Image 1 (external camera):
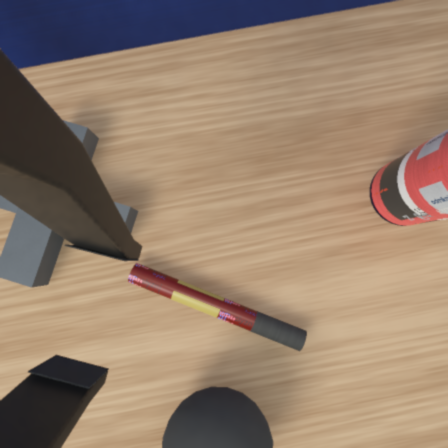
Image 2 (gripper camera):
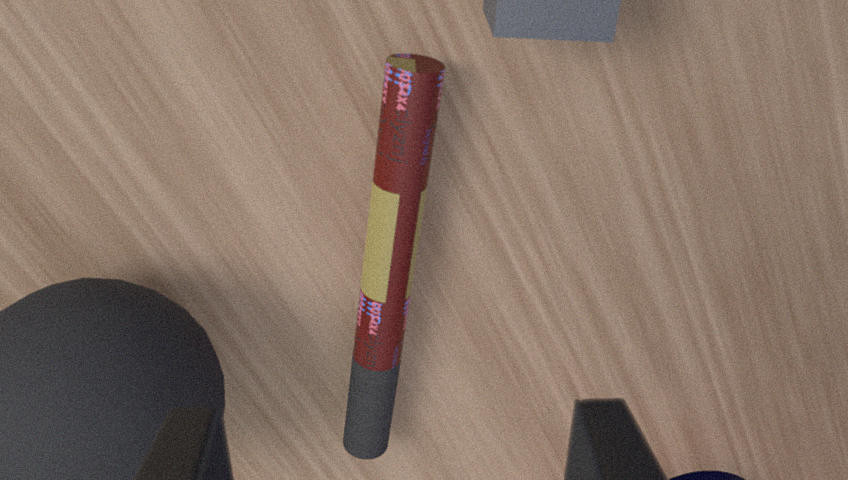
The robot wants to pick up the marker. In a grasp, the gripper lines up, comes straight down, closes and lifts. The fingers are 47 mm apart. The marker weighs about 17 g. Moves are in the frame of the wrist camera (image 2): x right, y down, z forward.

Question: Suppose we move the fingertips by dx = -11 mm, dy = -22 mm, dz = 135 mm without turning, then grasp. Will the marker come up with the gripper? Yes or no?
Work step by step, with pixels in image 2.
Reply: Open fingertips: [304, 271] and [453, 269]
Their height above the table: 5 mm
Way in: clear.
The fingers overlap it by 11 mm from their tips.
Width at the pads: 17 mm
Once gripped, the pads press on it head-on.
Weight: about 17 g
Center of mass: [386, 281], 2 mm horizontally from the middle of where it's gripped
The pads can hold that.
Answer: Yes

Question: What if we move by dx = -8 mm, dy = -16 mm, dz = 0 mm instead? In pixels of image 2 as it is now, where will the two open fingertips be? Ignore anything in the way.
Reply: [175, 354] and [509, 348]

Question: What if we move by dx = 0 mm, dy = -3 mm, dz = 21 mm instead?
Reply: [262, 415] and [543, 409]

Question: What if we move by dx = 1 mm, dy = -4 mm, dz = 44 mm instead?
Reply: [293, 383] and [532, 378]

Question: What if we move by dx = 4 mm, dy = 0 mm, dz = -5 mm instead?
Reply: [250, 479] and [598, 471]
